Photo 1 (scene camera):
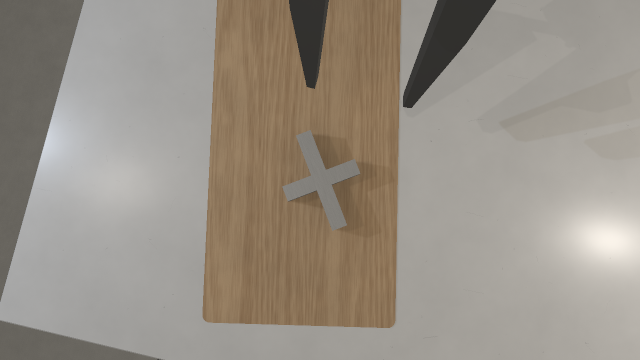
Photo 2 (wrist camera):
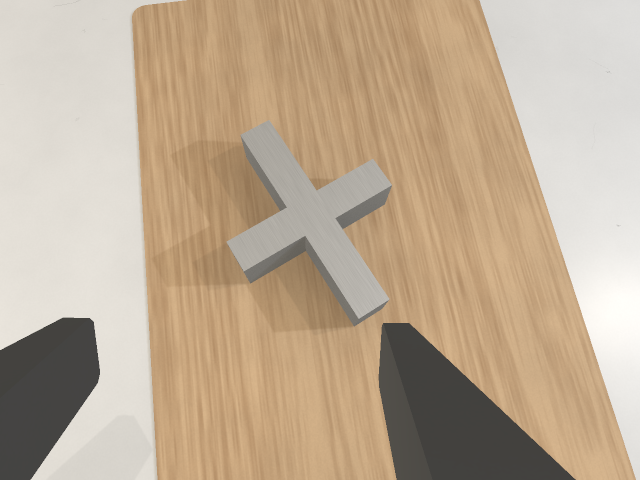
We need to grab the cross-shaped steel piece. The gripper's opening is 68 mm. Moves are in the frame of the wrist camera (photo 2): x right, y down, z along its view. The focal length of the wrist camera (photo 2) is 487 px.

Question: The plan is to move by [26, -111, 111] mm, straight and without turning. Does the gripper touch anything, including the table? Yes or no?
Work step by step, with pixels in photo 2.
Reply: Path of the gripper's tip: [239, 349] to [334, 59]
Height above the table: 107 mm to 35 mm
Nothing is in the way.
Answer: No

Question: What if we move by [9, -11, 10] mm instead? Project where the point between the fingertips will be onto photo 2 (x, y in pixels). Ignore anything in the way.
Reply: [280, 299]

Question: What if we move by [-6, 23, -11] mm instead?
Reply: [203, 465]

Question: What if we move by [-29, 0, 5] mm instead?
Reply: [124, 345]
